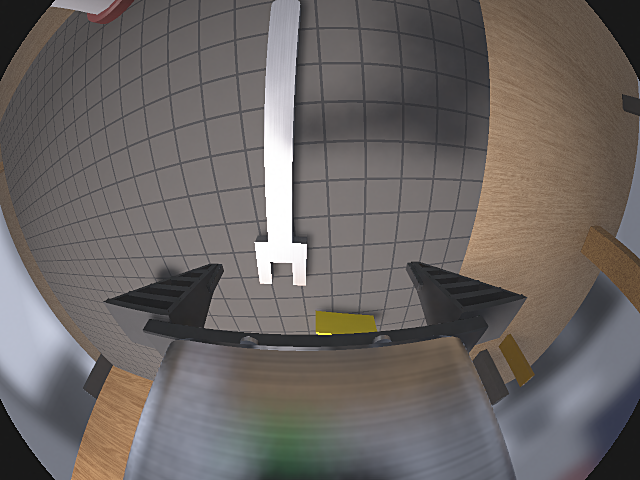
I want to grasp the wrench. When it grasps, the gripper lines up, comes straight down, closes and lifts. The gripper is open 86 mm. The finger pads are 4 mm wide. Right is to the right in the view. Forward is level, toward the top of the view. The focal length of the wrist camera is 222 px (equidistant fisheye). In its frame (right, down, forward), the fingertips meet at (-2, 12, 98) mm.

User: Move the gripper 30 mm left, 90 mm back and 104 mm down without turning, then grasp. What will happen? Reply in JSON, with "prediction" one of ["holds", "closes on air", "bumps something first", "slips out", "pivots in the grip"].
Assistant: {"prediction": "pivots in the grip"}

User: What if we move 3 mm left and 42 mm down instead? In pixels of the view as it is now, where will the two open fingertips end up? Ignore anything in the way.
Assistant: (240, 227) and (378, 226)

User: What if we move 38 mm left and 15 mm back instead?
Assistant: (172, 286) and (326, 292)

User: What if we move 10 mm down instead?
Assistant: (229, 255) and (399, 254)

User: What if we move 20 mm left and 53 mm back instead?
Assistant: (217, 332) and (353, 335)

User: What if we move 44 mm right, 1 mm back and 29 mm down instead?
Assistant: (316, 237) and (450, 236)

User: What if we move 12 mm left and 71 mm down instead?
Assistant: (241, 209) and (356, 208)

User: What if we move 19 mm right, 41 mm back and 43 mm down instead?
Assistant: (281, 276) and (398, 274)
